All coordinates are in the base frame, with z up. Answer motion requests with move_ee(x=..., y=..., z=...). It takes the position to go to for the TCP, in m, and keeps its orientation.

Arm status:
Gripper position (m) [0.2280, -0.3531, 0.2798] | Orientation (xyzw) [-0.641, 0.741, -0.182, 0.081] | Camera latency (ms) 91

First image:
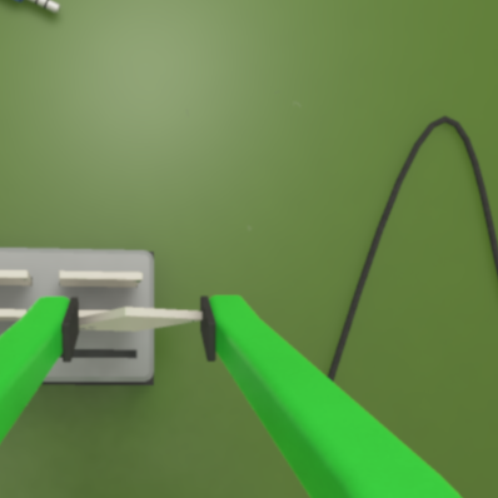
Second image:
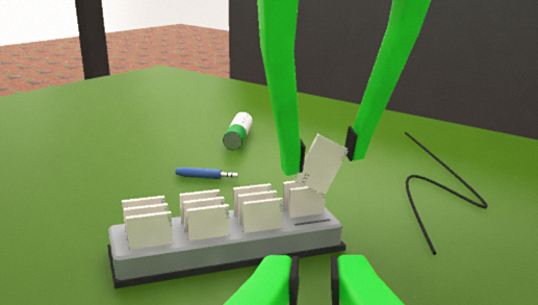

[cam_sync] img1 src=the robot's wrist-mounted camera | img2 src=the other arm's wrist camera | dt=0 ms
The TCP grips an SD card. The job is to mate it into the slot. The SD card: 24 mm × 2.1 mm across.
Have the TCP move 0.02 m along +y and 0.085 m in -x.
move_ee(x=0.1430, y=-0.3331, z=0.2798)
